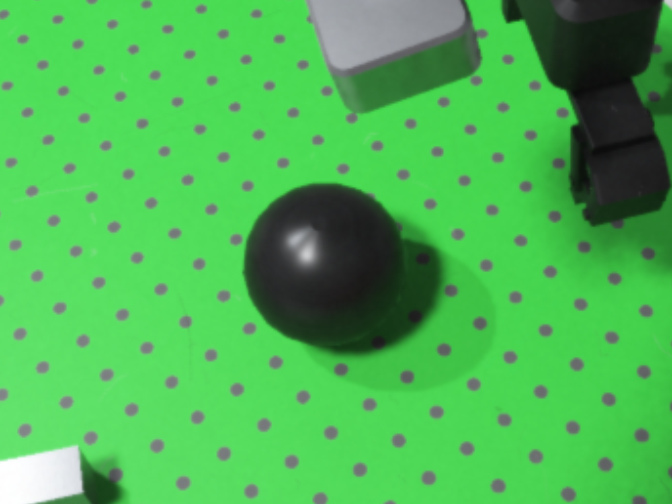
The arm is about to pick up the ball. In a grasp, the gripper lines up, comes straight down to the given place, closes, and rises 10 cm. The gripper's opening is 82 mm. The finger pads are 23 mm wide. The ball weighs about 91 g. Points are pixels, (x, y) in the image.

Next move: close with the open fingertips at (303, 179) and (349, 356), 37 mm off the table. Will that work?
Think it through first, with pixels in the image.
Way in: clear.
The fingers overlap it by 29 mm from their tips.
Width at the pads: 64 mm
Once gripped, the pads press on it about 10° from head-on.
Weight: about 91 g
Center of mass: (325, 264), 1 mm horizontally from the middle of where it's gripped
The pads can hold that.
Answer: Yes
